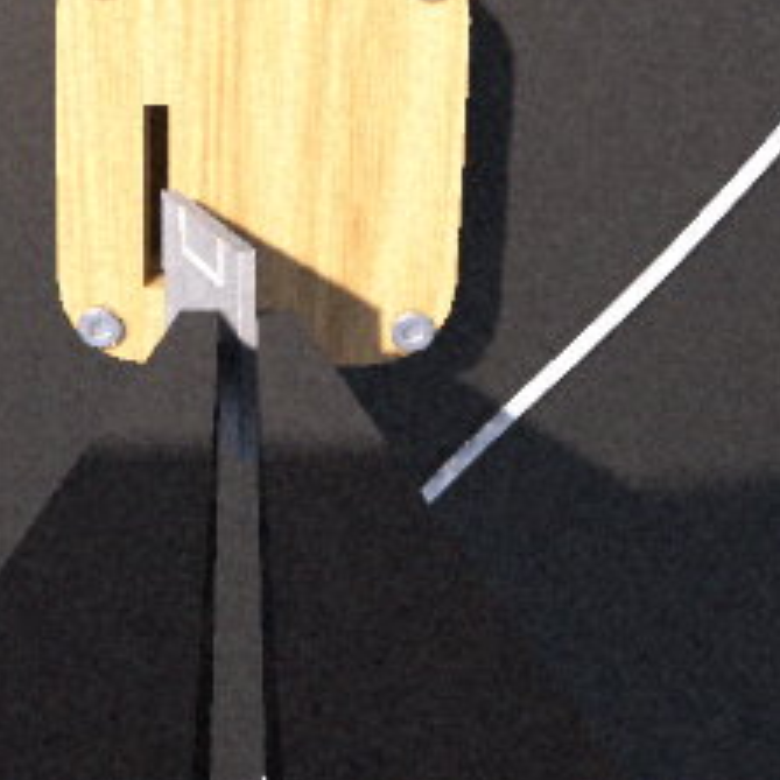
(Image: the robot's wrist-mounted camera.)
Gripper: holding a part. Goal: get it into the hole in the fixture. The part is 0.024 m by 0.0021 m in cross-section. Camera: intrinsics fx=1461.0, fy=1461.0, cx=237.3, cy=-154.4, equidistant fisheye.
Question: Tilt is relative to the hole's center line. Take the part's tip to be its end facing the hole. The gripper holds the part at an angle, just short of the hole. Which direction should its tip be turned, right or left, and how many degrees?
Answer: Right, 16.4 degrees
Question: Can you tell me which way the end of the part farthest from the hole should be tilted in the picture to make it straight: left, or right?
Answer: Left
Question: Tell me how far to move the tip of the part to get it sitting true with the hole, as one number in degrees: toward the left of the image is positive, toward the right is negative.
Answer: -16.4°
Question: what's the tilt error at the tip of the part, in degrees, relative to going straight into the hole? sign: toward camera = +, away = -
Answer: -8.7°
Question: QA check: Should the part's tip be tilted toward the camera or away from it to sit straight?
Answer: The tip should be tilted 8.7° toward the camera.
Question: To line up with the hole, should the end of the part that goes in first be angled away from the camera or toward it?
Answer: toward
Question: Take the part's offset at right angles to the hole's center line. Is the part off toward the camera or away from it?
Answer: away
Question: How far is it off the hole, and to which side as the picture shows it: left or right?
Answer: 3 mm to the right
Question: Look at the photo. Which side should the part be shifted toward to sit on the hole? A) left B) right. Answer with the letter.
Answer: A
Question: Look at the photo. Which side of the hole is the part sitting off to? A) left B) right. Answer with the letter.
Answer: B
